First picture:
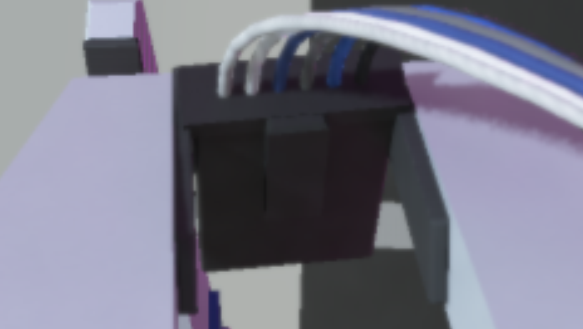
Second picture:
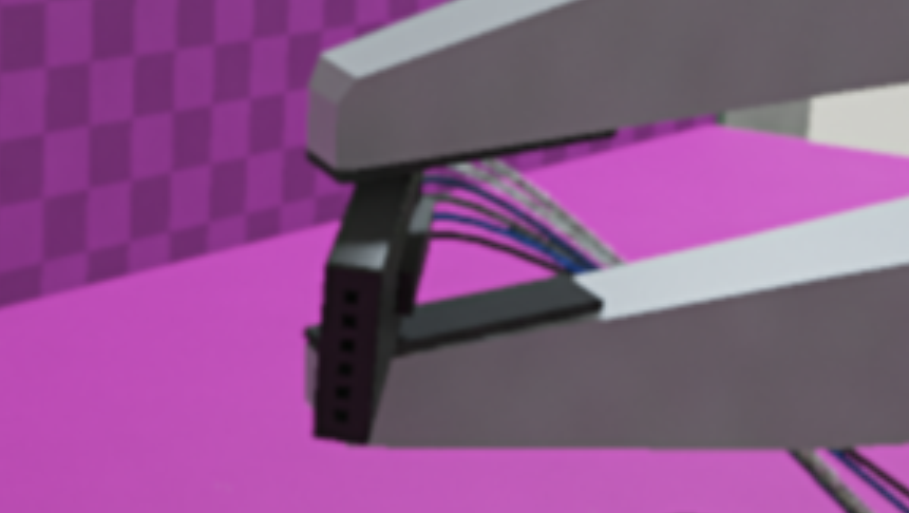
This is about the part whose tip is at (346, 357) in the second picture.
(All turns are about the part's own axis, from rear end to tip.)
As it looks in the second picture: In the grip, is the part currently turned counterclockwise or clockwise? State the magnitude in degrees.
clockwise, 3°

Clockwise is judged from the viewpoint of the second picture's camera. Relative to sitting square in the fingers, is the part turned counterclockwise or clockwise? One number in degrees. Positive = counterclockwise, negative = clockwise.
-3

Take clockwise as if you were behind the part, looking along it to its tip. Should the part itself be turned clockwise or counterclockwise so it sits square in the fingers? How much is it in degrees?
clockwise, 3°

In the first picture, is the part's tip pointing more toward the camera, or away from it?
away
